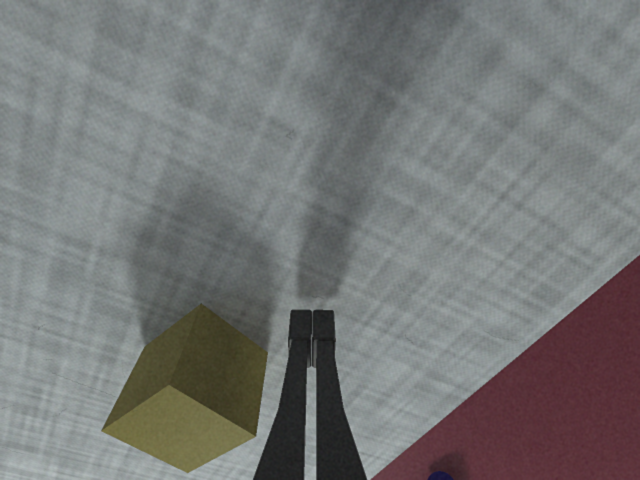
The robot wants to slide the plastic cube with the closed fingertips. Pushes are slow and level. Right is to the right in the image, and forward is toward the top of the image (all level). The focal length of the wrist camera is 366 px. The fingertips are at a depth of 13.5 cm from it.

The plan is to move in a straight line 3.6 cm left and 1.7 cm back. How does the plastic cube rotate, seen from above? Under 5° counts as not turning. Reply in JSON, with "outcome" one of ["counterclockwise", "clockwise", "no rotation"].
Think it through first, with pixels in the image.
The push goes from (312, 323) to (219, 355).
In the image, it goes mostly left.
The center of mass is at (194, 387). Projected to the push's height, it's at (201, 366).
The push's line passes through the center of mass.
Pushing left, through the center of mass, slides it with almost no turn.
Answer: {"outcome": "no rotation"}

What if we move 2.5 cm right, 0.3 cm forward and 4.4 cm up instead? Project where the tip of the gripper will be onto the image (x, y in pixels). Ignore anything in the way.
(404, 435)

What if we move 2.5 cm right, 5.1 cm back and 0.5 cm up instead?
(371, 418)
